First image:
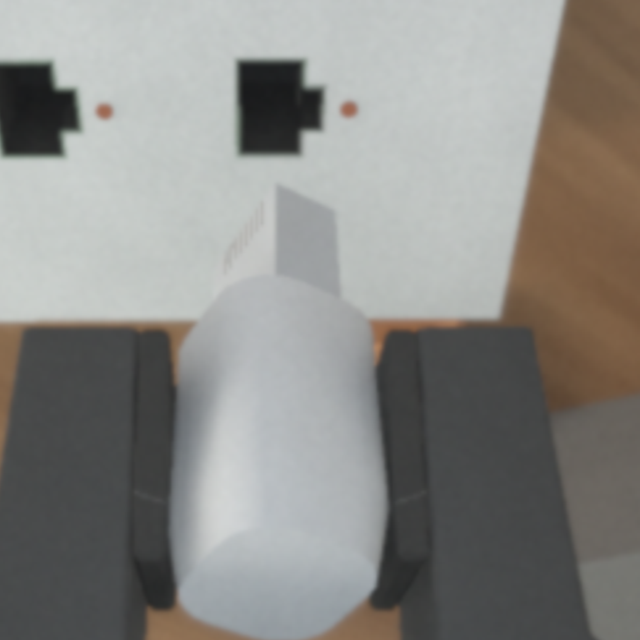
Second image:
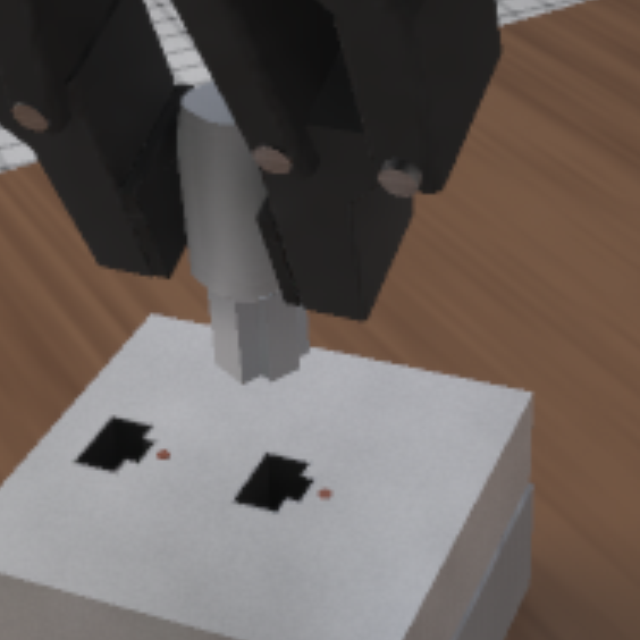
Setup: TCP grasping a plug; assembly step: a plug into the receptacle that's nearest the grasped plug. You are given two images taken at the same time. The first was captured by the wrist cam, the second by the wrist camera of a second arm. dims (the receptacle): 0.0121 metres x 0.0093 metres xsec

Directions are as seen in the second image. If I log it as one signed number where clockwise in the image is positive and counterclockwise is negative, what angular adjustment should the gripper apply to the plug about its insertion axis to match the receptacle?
-30°
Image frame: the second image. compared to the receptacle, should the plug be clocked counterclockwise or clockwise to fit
counterclockwise
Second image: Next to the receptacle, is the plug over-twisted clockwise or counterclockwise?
clockwise
